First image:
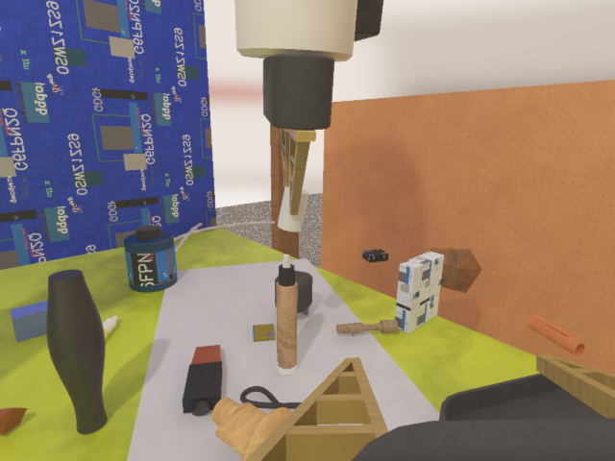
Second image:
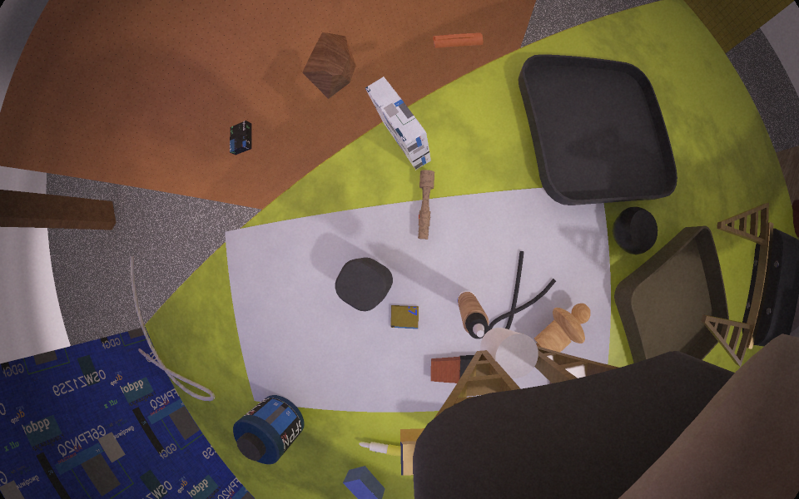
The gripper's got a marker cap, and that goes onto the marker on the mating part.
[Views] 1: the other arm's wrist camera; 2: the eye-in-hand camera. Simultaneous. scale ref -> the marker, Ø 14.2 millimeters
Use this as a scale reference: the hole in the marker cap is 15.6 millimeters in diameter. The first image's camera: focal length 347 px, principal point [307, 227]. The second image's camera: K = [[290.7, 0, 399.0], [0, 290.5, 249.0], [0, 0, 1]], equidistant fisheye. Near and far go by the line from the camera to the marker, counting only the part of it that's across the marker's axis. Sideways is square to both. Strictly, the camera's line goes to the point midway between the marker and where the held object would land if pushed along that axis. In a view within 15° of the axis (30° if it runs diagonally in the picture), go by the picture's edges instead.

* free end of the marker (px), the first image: [286, 255]
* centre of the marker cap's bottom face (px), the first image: [289, 227]
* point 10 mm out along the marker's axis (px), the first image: [286, 243]
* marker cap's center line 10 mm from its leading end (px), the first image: [291, 215]
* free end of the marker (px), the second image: [480, 333]
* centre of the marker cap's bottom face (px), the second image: [498, 345]
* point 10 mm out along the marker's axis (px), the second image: [482, 339]
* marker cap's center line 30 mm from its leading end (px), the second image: [517, 356]
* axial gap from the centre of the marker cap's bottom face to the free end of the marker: 24.6 mm
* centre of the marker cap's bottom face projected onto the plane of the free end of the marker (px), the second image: [490, 331]
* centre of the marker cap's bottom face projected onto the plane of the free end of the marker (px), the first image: [289, 257]

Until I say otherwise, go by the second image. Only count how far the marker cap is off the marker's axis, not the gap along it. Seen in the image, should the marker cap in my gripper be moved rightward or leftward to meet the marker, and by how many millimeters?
Leftward, 6.0 mm

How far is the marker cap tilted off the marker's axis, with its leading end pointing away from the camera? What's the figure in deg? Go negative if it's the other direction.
8

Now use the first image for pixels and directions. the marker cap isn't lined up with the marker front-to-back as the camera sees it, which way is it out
forward, toward the camera

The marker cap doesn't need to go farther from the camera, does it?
Yes, it does.

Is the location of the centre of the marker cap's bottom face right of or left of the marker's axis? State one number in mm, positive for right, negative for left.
2.0

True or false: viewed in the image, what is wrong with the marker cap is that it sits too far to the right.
True
